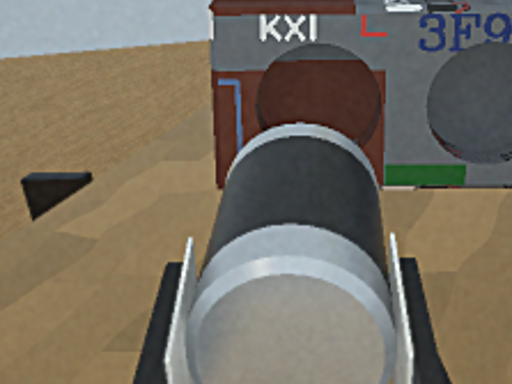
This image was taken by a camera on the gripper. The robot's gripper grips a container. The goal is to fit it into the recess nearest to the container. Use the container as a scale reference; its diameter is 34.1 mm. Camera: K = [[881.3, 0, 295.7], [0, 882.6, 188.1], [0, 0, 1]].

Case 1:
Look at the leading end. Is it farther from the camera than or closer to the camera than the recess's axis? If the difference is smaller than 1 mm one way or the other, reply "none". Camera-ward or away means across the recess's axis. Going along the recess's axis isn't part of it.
farther
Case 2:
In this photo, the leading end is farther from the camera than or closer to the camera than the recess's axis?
farther
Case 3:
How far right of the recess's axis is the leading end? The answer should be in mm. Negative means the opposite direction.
-4
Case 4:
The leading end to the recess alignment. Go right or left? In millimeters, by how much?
4 mm right
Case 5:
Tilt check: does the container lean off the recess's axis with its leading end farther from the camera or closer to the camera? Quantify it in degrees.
3 deg closer
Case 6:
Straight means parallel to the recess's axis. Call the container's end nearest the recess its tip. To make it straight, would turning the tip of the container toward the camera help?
No
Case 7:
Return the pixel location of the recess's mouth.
[318, 105]
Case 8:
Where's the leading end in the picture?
[301, 192]
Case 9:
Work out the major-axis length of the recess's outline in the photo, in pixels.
126
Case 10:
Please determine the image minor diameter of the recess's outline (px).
121
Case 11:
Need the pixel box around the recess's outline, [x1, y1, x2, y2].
[255, 43, 381, 165]
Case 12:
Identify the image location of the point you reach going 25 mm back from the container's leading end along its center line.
[297, 243]
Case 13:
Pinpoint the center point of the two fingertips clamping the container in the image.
[293, 288]
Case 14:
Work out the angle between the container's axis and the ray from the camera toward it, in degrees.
24
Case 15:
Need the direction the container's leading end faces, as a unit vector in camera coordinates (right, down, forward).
[0.04, -0.40, 0.92]
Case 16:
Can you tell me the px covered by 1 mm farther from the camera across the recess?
3.3
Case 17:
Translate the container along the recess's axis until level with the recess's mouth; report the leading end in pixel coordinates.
[304, 112]
